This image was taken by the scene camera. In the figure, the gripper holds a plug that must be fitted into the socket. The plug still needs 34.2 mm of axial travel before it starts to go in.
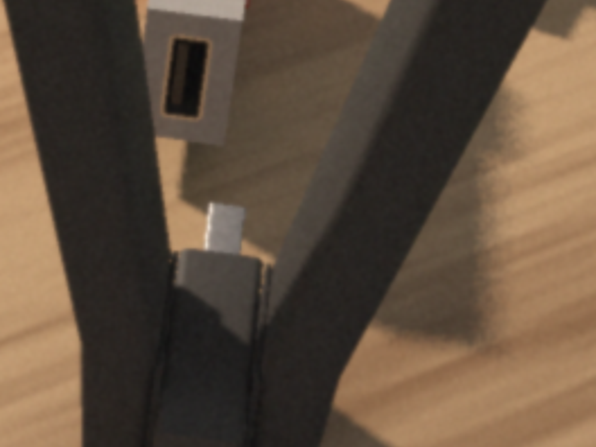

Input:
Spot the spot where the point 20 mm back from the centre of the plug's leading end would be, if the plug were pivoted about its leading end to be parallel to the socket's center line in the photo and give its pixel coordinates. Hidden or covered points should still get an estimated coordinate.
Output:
(211, 338)
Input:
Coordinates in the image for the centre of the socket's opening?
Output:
(185, 77)
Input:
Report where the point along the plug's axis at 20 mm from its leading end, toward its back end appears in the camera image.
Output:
(211, 338)
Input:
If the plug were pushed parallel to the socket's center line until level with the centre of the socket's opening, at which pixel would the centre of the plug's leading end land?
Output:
(241, 94)
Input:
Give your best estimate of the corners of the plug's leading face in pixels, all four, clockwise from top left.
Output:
(210, 202), (246, 206), (235, 283), (199, 278)
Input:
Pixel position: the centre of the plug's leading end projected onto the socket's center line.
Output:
(164, 225)
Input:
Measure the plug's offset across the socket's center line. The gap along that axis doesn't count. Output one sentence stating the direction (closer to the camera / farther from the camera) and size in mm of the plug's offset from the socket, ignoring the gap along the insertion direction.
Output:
The plug is 2 mm farther from the camera.
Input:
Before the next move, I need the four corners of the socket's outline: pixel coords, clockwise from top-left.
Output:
(173, 36), (209, 41), (198, 118), (162, 113)
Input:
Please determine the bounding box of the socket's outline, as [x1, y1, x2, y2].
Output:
[162, 36, 209, 118]
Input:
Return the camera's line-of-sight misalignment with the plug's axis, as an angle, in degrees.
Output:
36
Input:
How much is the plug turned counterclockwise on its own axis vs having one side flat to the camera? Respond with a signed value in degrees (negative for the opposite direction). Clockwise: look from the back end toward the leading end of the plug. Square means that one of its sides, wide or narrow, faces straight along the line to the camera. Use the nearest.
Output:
-1
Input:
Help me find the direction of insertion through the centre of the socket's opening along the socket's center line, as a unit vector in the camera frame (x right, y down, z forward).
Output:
[0.15, -0.62, 0.77]
